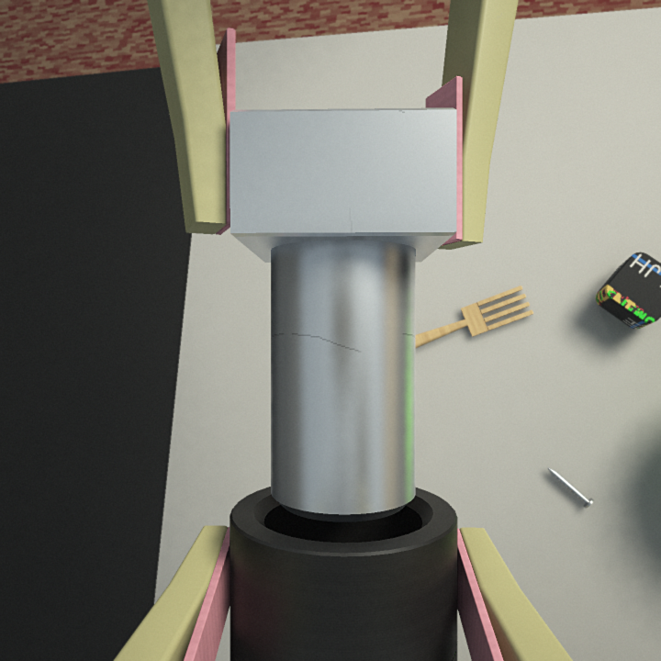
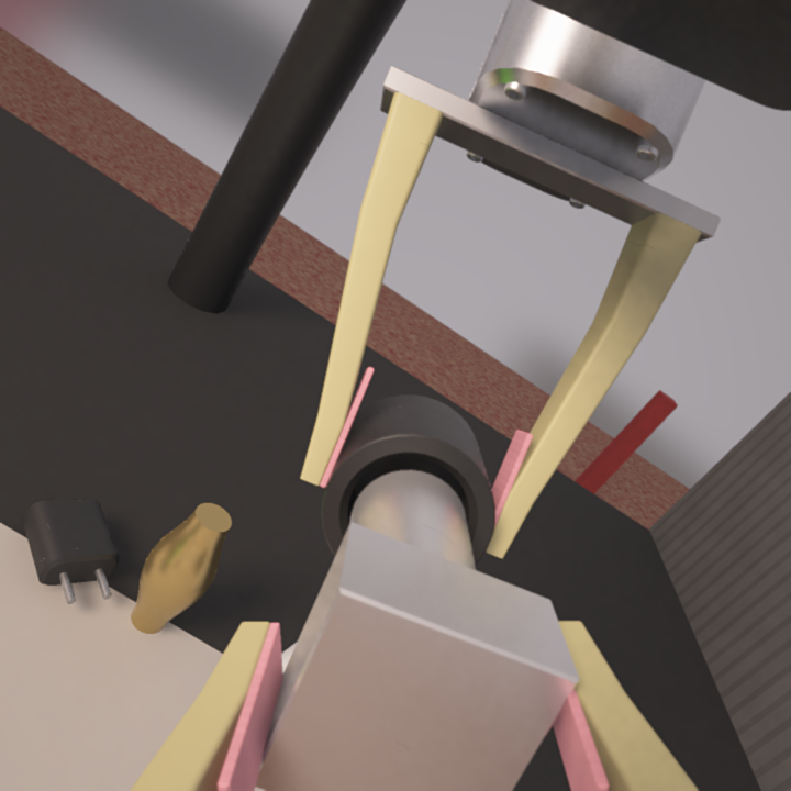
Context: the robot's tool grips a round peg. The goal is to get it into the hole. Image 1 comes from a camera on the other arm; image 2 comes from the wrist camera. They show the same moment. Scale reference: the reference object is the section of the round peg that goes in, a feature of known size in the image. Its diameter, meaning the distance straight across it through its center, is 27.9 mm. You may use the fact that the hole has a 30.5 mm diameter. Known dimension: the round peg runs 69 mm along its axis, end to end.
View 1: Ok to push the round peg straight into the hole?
Yes. It's lined up and straight, so slide it straight in.
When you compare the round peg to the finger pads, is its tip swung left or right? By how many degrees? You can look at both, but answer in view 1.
0°
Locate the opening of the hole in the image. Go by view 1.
[343, 507]
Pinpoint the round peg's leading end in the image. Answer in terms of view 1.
[343, 500]
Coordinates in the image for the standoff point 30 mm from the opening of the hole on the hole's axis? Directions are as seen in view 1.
[342, 353]
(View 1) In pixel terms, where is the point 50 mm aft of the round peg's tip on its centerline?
[342, 242]
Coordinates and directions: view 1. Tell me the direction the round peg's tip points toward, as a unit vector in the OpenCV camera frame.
[0.00, 1.00, 0.01]
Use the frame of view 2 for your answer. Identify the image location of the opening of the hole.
[408, 517]
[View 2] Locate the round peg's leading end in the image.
[408, 520]
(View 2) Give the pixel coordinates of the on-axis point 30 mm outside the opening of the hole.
[408, 583]
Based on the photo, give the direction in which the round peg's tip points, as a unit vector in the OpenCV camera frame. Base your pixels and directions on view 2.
[0.02, -0.27, 0.96]
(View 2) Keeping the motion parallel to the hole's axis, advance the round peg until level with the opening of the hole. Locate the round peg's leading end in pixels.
[408, 517]
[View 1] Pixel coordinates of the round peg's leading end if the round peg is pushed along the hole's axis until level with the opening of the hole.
[343, 507]
